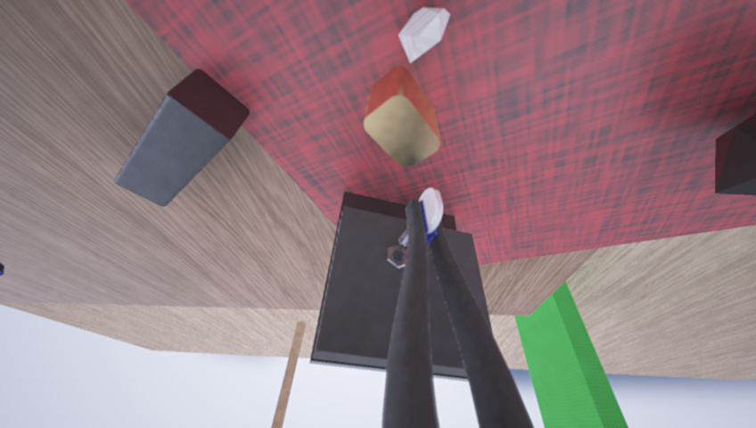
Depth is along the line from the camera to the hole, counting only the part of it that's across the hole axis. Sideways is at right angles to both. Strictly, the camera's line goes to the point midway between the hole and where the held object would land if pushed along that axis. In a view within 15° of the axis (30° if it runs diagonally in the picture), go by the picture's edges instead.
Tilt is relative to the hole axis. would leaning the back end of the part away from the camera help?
no
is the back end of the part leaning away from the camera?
yes
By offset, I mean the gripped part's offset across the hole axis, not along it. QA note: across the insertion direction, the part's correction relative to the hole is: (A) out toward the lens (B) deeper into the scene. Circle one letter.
A
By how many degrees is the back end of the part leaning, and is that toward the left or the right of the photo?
4°, toward the right.
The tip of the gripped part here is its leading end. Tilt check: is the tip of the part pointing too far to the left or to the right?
left
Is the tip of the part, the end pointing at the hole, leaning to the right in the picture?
No
